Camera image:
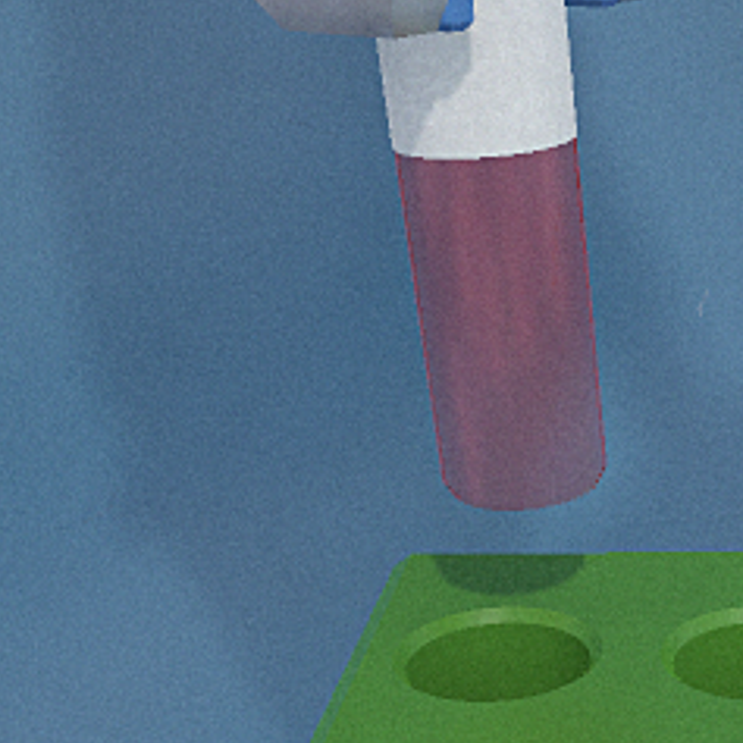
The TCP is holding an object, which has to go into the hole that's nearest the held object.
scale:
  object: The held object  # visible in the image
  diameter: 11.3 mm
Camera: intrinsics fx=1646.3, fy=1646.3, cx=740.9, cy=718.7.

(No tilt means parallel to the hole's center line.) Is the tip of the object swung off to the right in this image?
Yes.
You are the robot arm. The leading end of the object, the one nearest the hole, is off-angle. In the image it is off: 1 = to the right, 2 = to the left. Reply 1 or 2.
1
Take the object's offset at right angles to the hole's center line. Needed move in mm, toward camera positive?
4.4 mm
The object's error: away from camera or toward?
Away from the camera.
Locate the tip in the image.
(526, 482)
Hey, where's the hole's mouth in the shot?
(497, 651)
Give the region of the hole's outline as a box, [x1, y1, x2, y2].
[404, 612, 590, 695]
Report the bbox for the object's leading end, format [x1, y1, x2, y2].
[452, 455, 599, 510]
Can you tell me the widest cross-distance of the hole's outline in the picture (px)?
186
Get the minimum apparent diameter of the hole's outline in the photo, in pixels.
82
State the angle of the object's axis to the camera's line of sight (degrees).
69
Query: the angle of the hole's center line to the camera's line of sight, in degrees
64
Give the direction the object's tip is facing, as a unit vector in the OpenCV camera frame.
[0.05, 0.87, 0.50]
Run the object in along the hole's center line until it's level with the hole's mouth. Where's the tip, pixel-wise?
(537, 621)
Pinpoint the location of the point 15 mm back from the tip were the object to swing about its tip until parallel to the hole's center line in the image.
(508, 262)
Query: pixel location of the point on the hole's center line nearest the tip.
(484, 508)
